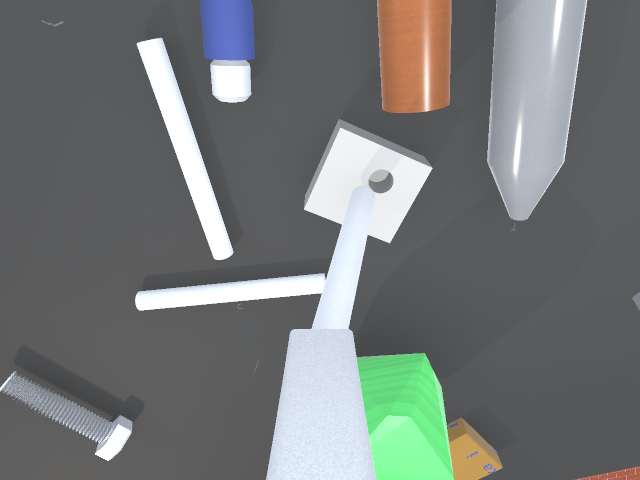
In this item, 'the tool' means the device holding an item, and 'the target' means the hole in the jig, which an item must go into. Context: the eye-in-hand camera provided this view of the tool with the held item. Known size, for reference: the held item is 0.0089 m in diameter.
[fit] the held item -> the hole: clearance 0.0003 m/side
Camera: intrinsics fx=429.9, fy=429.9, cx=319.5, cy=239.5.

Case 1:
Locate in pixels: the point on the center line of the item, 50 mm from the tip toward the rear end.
[340, 286]
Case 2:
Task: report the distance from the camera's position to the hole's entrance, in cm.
16.5 cm
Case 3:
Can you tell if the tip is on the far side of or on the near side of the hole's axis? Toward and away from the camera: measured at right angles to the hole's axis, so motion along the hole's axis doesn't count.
far side
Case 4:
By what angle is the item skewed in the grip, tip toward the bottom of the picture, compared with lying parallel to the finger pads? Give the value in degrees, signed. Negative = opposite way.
-9
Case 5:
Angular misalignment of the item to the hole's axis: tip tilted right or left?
right
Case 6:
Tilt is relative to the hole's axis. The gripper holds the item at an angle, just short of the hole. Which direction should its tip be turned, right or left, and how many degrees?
Left, 14 degrees
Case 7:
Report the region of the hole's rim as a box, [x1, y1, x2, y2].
[368, 169, 393, 193]
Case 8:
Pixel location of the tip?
[363, 196]
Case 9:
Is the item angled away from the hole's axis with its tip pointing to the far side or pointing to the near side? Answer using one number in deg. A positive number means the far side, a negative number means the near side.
-5
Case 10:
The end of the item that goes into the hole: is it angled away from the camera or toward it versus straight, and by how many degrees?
Toward the camera, 5°
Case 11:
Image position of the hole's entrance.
[381, 181]
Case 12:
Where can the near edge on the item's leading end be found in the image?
[359, 186]
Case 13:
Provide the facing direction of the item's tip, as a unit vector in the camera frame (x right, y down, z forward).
[0.20, -0.58, 0.79]
